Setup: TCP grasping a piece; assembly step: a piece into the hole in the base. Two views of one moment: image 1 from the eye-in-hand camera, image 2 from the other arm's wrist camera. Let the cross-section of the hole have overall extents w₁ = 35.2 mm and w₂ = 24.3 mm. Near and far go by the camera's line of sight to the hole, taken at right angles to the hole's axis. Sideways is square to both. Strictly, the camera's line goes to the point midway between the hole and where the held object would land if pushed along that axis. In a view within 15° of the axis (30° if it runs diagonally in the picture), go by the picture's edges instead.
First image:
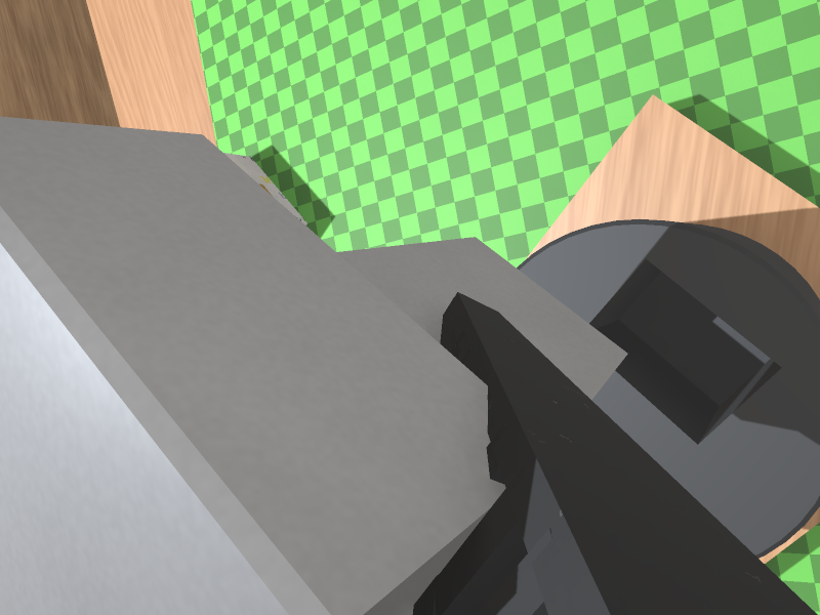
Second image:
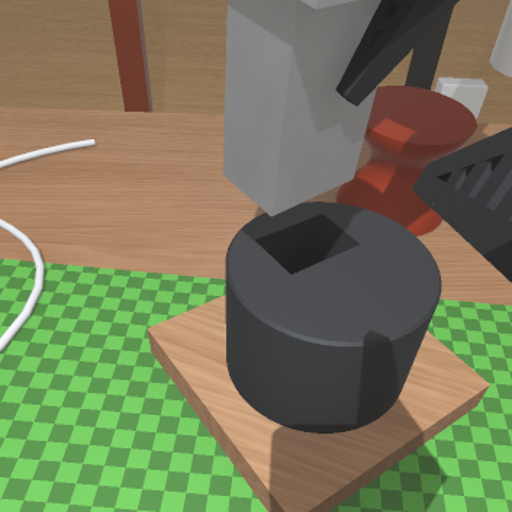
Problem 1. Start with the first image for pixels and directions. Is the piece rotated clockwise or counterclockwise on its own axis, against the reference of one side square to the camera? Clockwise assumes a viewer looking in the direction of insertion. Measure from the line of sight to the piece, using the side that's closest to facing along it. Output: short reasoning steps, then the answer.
Across its tip, its midline runs from [454, 290] to [585, 398]
Square to the camera, that would run from [481, 263] to [551, 421]
So it's rolled about 30° counterclockwise
=> Counterclockwise
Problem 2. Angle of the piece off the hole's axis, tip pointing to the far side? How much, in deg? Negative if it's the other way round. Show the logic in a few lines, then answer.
If it were straight, the piece would be seen about 25° from end-on
It's seen about 29° from end-on
Its rear end leans 29 - 25 = 4° to the far side, so its tip points to the near side
=> -4
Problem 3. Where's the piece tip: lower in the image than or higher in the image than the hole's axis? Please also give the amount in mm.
16.0 mm higher
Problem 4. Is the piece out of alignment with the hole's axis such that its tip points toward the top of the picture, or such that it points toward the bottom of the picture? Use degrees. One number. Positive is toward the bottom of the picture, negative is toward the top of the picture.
-1
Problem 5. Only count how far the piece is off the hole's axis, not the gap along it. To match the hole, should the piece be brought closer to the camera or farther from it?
Closer
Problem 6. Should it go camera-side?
Yes.
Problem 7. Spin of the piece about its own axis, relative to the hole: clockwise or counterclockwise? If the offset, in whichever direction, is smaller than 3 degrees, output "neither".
Counterclockwise
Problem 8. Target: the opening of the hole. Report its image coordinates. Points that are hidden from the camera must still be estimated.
[671, 351]
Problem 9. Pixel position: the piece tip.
[516, 341]
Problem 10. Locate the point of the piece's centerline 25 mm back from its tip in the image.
[445, 371]
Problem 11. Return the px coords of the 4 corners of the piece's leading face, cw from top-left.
[480, 245], [620, 352], [553, 439], [430, 331]
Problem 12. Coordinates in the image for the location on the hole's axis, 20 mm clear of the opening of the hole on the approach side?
[652, 366]
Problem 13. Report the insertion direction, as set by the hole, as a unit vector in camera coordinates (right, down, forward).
[0.54, -0.09, 0.84]
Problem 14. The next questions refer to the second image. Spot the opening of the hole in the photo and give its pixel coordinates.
[307, 242]
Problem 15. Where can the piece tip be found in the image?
[288, 180]
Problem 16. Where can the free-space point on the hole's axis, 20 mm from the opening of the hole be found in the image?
[313, 199]
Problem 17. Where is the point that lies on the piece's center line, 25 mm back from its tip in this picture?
[299, 105]
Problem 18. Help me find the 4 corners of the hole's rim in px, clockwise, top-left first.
[254, 240], [322, 213], [360, 244], [291, 274]
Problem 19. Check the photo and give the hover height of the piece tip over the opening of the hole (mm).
38.6
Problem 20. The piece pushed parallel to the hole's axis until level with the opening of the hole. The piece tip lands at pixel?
[280, 271]
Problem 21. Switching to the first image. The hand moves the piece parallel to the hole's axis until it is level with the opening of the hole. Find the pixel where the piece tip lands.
[580, 318]
